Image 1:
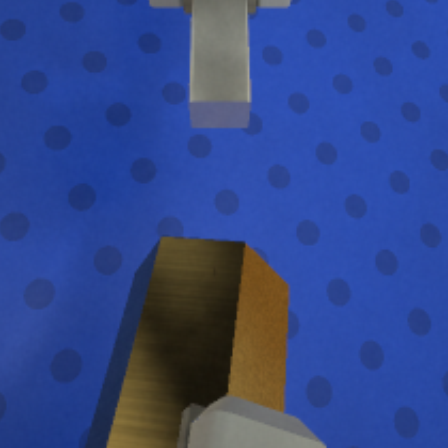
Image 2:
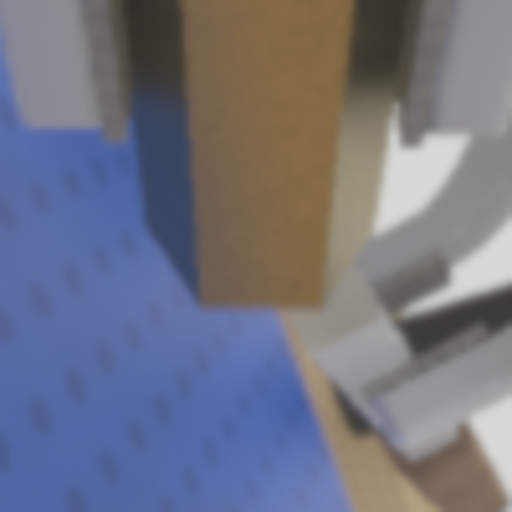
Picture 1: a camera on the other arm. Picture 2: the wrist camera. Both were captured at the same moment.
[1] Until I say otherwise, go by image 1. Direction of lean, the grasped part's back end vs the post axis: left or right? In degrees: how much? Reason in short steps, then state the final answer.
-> Leading end at [210, 276]
10 mm back along its center line: [198, 350]
If it were straight, that would be at [210, 358]
The difference has a component of 11.3 px left
At about 7.94 px/mm, that's 11.3 / 7.94 = 1.4 mm
Its back end leans asin(1.4 / 10) = 8° that way, so its leading end points right
Answer: left, 8 degrees

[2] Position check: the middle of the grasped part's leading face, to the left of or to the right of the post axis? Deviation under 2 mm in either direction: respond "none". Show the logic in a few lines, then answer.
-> Leading end at [210, 276], post at [219, 115]
Gap along the axis ≈ 24.3 mm
Pushed straight on, it lands at [212, 118]
Its miss has a component of 7.8 px left
Scale that way ≈ 6.25 px/mm
Offset = 7.8 / 6.25 = 1.2 mm
Answer: none

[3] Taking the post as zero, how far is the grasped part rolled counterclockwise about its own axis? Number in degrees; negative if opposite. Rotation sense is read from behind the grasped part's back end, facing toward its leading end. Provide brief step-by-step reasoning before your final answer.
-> Across its leading end, its midline runs from [140, 270] to [284, 282]
Matched to the post, that would run from [139, 266] to [284, 287]
So it's rolled about 7° counterclockwise
Answer: 7

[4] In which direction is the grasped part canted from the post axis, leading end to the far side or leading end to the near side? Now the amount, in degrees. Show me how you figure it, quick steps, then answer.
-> If it were straight, the grasped part would be seen about 81° from end-on
It's seen about 61° from end-on
Its back end leans 81 - 61 = 20° to the near side, so its leading end points to the far side
Answer: far side, 20 degrees
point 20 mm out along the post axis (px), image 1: [219, 243]
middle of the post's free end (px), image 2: [327, 300]
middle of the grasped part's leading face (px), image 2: [260, 226]
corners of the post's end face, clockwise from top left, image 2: [271, 285], [345, 245], [384, 316], [308, 357]
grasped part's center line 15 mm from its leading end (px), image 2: [262, 123]
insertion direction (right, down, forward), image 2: [0.24, 0.25, 0.94]
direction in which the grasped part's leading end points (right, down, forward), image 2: [-0.02, 0.51, 0.86]
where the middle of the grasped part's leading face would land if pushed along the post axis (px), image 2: [314, 295]
